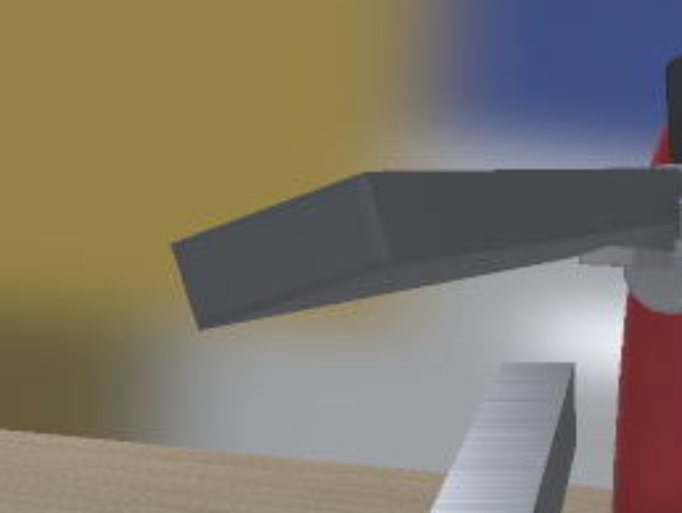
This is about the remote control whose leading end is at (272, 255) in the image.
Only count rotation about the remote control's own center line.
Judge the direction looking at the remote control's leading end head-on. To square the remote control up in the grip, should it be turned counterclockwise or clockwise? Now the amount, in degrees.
Clockwise, 17.8 degrees
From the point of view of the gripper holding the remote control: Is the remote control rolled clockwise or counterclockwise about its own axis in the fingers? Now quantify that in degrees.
Clockwise, 17.8 degrees
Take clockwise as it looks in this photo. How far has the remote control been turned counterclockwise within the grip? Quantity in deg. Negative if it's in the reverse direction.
+17.8
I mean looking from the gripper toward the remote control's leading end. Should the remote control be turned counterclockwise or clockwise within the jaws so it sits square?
Counterclockwise
